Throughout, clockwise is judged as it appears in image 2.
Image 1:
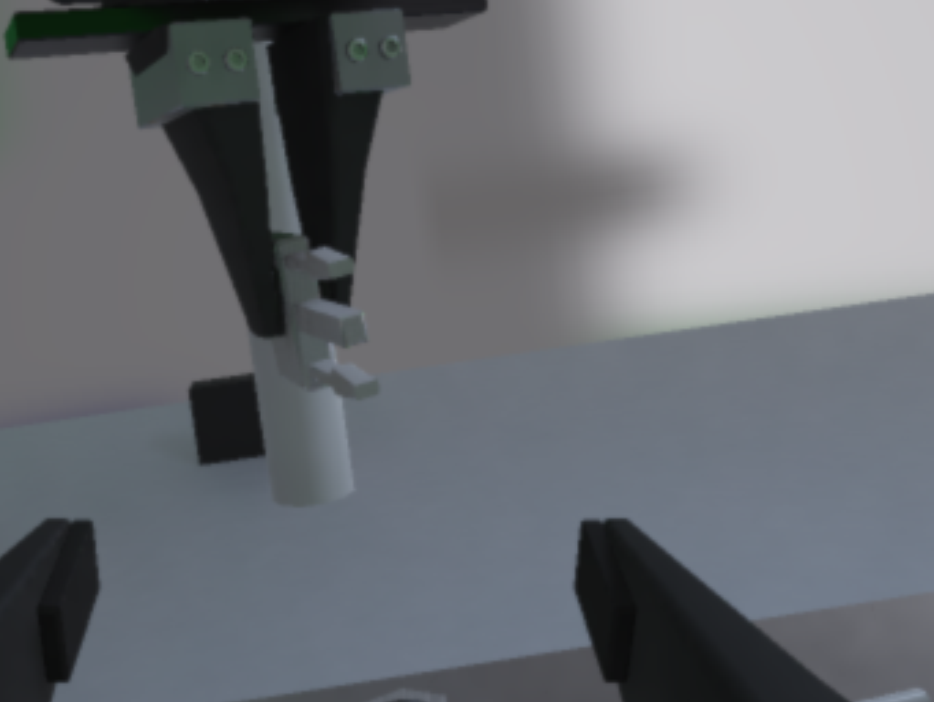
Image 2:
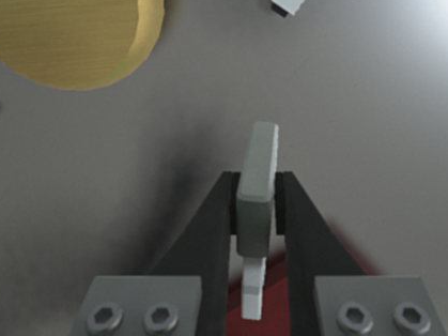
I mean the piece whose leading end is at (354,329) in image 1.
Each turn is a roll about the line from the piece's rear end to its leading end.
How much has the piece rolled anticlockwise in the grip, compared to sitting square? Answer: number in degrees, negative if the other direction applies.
-5.5

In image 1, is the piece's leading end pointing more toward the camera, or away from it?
Toward
